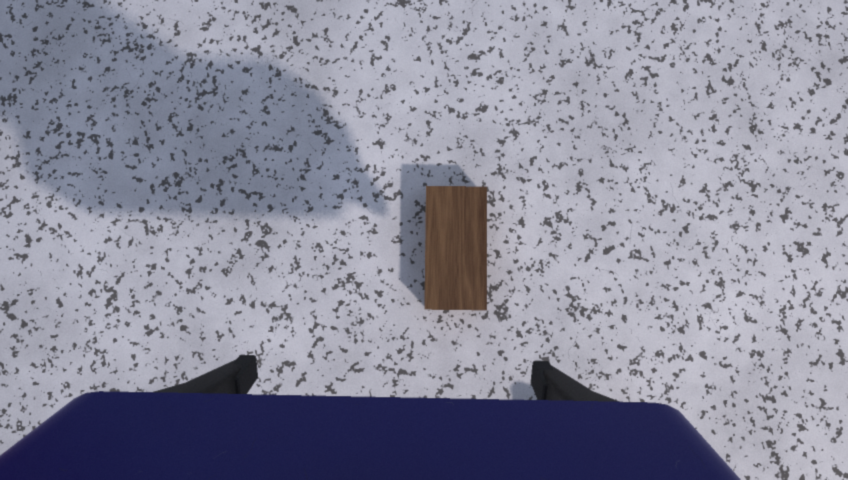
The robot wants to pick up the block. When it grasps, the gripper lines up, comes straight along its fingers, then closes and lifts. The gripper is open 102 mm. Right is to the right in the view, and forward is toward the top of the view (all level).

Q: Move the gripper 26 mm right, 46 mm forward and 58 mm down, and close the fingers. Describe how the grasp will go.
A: The fingers miss it, and close on air.
